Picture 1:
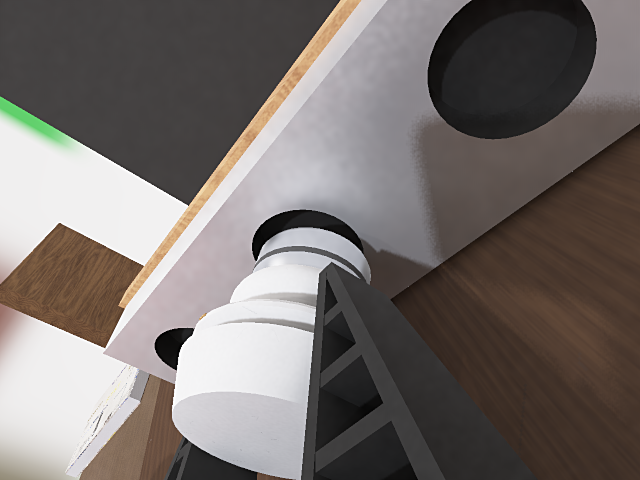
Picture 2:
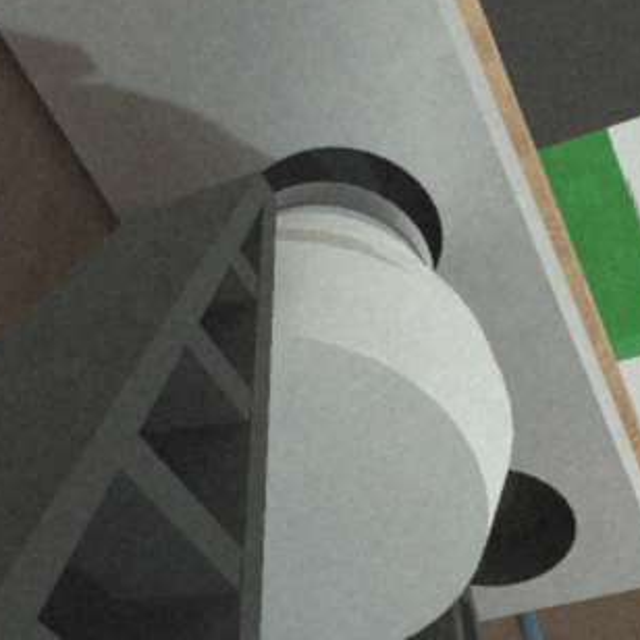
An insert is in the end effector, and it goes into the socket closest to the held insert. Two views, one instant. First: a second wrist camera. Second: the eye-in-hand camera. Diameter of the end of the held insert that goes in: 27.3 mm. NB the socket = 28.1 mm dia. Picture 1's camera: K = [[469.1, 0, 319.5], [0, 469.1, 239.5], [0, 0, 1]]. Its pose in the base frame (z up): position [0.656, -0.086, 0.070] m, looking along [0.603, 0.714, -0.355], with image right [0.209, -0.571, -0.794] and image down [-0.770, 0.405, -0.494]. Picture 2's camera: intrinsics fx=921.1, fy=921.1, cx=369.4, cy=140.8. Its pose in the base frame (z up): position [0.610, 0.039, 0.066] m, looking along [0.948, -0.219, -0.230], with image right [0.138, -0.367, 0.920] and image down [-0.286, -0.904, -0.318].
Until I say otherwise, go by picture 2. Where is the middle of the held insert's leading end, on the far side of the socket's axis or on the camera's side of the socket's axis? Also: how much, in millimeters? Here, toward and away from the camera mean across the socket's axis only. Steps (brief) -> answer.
Picture 2: tip at (330, 272), socket at (338, 238)
Picture 1: tip at (315, 266), socket at (307, 253)
Let g be the gap along the axis, d the offset away from picture 2's camera, and s the offset to the right in picture 2
s ≈ -0.4 mm
In picture 2 it looks 4.6 mm out along the axis: 0.56 g + 0.83 d = 4.6
In picture 1 it looks 2.7 mm out along the axis: 0.7 g - 0.34 d - 0.63 s = 2.7
Solving: g = 4.7 mm, d = 2.4 mm
Final answer: 2.4 mm to the far side

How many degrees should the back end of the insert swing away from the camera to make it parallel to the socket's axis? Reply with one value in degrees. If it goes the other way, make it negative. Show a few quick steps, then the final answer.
If it were straight, the insert would be seen about 37° from end-on
It's seen about 30° from end-on
Its back end leans 37 - 30 = 7° towards the camera, so its tip points away from the camera
Final answer: 7

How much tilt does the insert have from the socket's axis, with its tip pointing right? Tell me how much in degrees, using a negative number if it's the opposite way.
1
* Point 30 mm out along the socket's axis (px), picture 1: (292, 355)
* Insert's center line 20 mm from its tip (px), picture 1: (297, 336)
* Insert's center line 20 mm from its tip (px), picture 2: (311, 361)
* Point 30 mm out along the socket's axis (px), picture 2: (313, 396)
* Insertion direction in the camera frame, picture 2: [0.06, -0.47, 0.88]
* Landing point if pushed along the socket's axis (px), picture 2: (333, 251)
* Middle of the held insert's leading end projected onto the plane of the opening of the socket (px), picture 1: (316, 252)
